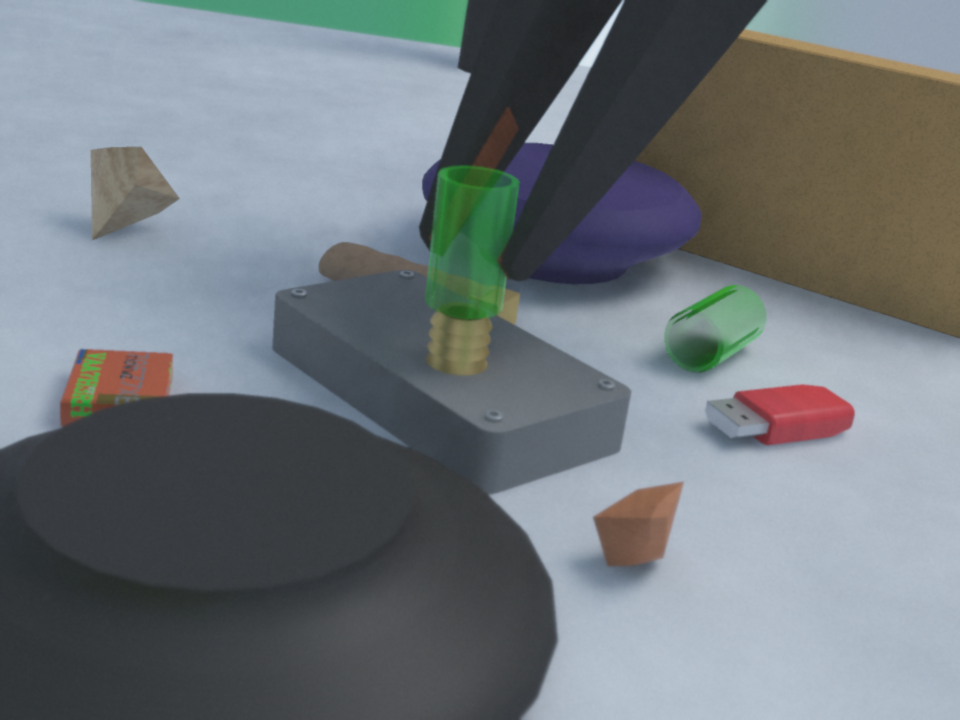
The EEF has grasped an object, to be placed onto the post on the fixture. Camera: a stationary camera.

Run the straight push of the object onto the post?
Yes. It's lined up and straight, so push it straight on.
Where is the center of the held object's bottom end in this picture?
(463, 304)
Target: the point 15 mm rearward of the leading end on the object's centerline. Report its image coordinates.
(471, 242)
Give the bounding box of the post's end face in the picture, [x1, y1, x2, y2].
[438, 302, 487, 320]
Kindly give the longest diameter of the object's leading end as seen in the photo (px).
77
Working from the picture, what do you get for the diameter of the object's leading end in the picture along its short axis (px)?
28
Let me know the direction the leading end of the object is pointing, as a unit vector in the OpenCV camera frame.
[-0.12, 0.91, 0.40]
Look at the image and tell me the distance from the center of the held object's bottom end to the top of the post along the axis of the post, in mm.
1.6
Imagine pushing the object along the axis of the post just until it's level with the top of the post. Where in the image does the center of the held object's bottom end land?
(462, 311)
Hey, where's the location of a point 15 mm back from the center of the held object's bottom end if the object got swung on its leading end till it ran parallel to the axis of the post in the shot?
(471, 242)
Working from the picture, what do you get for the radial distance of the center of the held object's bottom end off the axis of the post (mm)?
0.0
